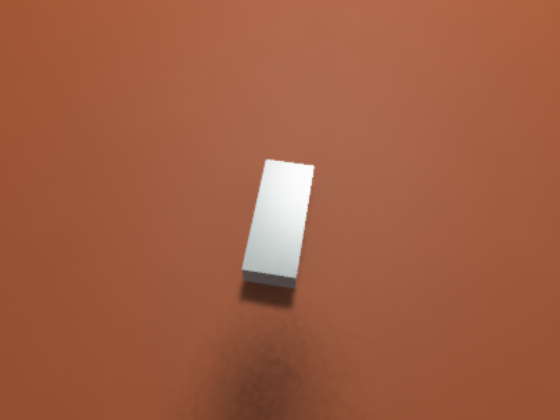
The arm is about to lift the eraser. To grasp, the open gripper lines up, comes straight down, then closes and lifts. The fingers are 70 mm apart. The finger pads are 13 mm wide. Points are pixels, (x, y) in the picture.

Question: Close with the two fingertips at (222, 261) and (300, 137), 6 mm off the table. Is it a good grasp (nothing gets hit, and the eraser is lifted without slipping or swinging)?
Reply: No.
